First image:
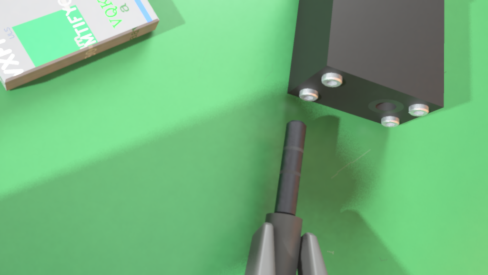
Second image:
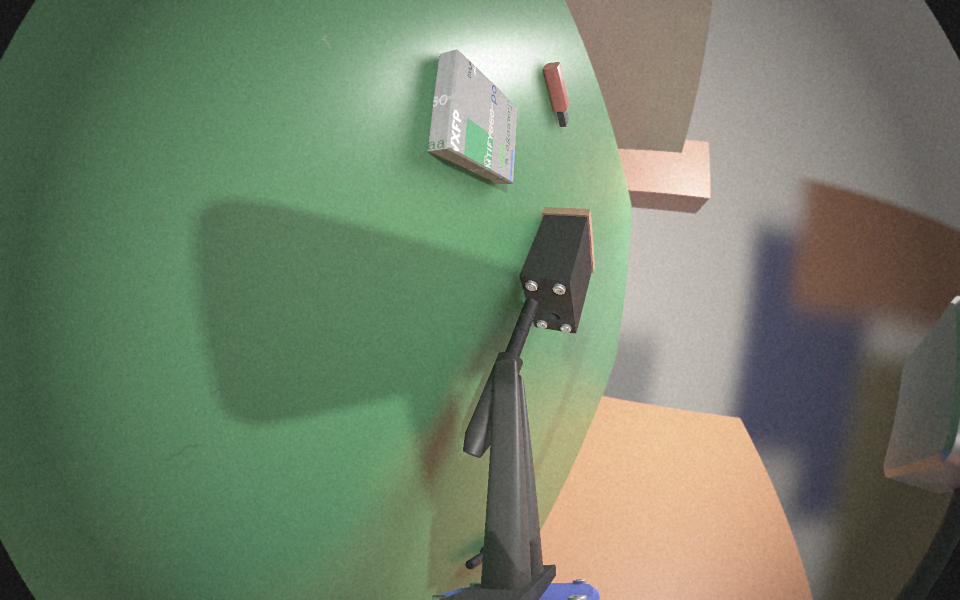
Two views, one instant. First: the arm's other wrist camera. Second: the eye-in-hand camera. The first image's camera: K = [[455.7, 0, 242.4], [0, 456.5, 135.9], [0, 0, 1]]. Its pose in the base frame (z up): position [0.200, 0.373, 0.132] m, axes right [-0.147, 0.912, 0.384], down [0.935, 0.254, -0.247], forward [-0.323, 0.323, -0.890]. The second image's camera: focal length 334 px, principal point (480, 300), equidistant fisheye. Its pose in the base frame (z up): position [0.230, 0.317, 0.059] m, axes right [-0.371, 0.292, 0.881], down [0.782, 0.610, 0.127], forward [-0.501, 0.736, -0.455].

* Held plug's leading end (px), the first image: (296, 122)
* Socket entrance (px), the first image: (385, 106)
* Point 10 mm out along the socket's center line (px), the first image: (384, 133)
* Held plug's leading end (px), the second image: (532, 301)
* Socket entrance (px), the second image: (553, 316)
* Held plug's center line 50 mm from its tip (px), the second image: (493, 403)
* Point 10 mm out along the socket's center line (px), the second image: (548, 332)
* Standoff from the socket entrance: 14.5 mm
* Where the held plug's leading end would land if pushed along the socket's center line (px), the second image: (541, 277)
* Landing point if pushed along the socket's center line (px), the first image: (301, 81)
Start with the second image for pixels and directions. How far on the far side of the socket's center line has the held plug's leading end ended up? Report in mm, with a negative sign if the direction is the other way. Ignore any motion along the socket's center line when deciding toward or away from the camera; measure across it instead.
-29.4
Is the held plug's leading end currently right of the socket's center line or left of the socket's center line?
Left
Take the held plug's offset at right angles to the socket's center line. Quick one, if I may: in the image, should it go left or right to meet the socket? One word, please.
right
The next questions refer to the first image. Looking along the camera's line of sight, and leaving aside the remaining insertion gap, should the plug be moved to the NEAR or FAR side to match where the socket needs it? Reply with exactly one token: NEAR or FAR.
FAR
